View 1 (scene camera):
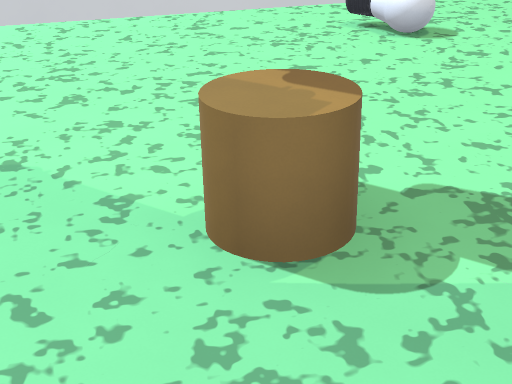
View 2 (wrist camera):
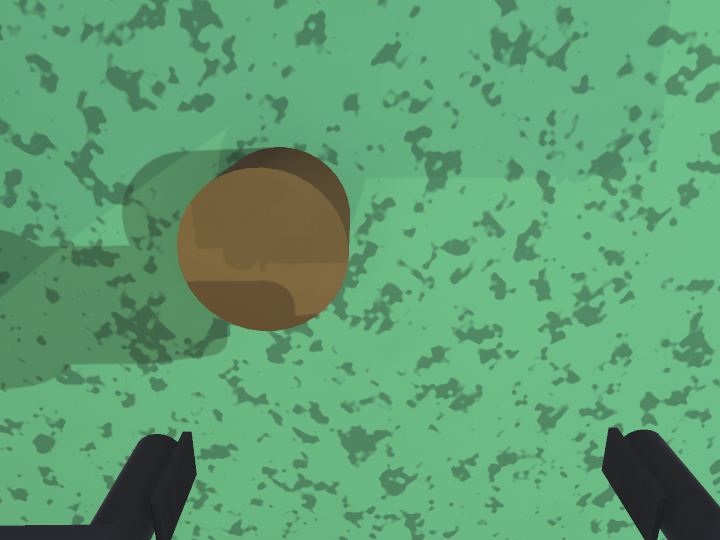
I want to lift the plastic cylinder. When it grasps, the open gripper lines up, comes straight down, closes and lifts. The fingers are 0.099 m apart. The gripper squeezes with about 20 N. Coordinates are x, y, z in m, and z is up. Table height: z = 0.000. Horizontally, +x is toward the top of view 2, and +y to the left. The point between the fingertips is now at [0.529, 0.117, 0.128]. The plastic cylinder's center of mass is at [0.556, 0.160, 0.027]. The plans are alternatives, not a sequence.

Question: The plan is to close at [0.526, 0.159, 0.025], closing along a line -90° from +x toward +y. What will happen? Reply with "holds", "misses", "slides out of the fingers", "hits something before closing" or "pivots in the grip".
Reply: slides out of the fingers

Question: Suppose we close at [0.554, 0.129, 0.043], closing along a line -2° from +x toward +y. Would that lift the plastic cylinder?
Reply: No.

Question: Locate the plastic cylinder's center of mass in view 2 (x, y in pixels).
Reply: [273, 232]

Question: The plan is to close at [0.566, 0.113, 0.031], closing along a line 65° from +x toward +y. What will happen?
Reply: A finger hits the plastic cylinder on the way in.

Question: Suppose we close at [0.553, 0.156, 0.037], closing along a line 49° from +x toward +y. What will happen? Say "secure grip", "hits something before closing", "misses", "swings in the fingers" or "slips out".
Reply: secure grip

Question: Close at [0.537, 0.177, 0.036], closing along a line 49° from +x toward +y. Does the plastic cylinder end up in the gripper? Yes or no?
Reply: No

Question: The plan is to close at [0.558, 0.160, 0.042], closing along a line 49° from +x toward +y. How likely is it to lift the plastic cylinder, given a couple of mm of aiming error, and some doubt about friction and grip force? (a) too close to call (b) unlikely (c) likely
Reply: c

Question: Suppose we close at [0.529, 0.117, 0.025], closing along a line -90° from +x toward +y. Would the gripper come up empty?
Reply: Yes

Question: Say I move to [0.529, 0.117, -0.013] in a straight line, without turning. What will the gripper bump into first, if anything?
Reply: The plastic cylinder

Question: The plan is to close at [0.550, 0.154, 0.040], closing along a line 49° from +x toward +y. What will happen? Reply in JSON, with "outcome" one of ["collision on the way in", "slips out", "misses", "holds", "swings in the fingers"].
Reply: {"outcome": "holds"}

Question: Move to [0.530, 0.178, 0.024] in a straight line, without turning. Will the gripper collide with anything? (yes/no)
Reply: no

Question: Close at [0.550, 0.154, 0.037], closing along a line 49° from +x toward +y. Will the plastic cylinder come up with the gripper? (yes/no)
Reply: yes

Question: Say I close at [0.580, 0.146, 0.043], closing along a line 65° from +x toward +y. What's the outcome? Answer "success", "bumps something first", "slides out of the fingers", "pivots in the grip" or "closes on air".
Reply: slides out of the fingers

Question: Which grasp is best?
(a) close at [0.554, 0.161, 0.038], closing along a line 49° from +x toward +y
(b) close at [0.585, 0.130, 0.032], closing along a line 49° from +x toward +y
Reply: (a)

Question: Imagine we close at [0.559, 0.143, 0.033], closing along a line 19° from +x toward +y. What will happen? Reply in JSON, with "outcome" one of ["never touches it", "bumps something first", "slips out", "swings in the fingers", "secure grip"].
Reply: {"outcome": "secure grip"}
